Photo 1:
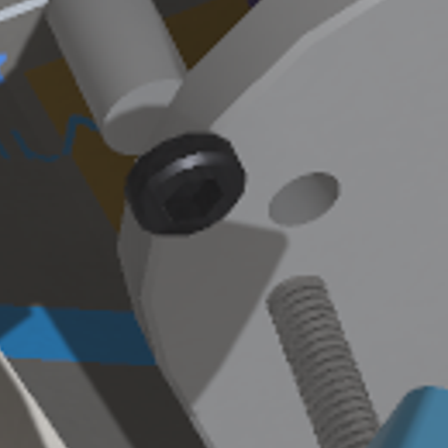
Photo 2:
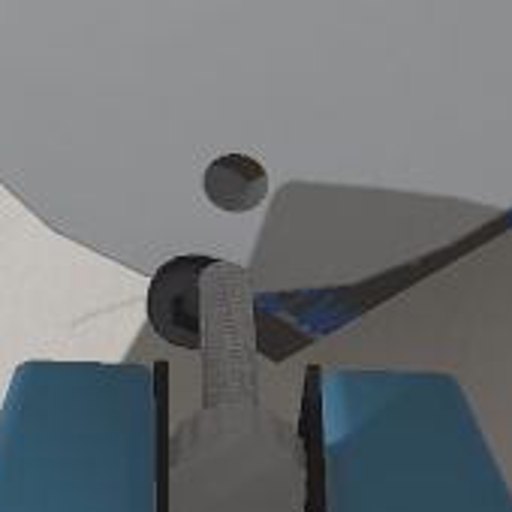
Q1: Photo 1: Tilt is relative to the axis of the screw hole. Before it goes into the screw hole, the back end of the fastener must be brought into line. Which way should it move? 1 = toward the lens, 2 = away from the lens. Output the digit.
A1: 1
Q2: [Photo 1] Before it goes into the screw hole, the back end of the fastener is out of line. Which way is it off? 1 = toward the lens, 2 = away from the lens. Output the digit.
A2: 2
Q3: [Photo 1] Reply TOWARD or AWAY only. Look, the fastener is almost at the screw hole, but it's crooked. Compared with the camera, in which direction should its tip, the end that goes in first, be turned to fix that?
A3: AWAY
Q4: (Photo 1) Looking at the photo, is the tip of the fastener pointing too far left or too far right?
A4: It's pointing too far right.
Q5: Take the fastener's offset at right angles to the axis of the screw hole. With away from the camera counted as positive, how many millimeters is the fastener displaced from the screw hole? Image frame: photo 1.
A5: -2.0 mm
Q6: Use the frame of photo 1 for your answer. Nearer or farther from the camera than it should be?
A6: nearer
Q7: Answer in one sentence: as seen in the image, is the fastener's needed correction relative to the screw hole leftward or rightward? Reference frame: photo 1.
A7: Its needed correction is rightward.
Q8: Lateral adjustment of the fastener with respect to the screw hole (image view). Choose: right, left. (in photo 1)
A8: Right
